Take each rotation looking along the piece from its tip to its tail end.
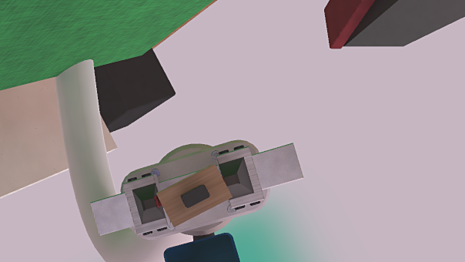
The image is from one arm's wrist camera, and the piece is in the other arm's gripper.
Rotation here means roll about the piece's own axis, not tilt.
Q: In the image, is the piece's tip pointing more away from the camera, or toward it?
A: toward
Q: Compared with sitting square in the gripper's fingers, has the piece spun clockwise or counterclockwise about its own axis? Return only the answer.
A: counterclockwise
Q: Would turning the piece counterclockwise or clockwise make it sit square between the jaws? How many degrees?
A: clockwise, 11°
